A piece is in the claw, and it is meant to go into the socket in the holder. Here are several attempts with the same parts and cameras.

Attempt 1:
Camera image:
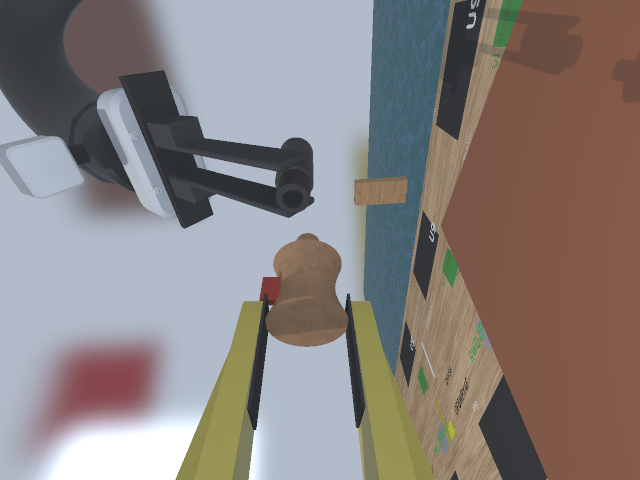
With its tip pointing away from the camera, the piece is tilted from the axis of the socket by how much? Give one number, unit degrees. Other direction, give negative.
1
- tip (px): [307, 241]
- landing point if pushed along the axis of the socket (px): [307, 201]

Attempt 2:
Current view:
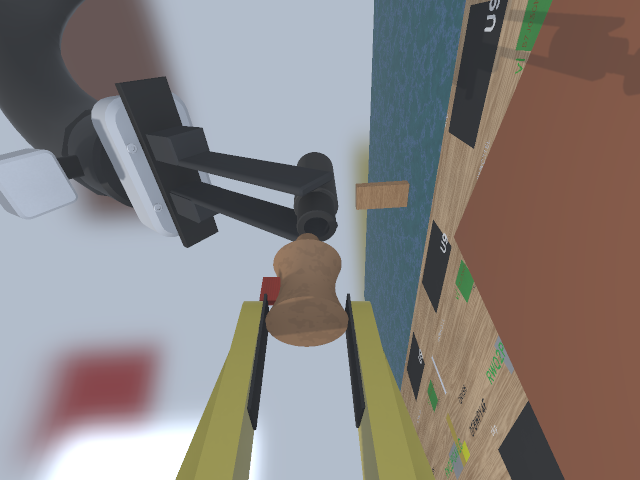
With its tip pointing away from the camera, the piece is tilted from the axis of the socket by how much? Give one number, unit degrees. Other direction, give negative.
0
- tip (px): [307, 241]
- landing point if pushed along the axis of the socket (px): [307, 235]

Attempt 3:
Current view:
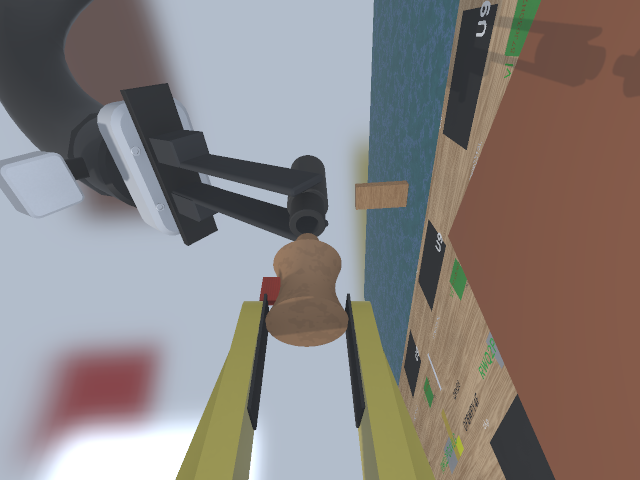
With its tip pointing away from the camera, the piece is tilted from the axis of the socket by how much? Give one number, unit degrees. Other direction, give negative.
0
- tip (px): [307, 241]
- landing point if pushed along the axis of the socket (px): [307, 222]
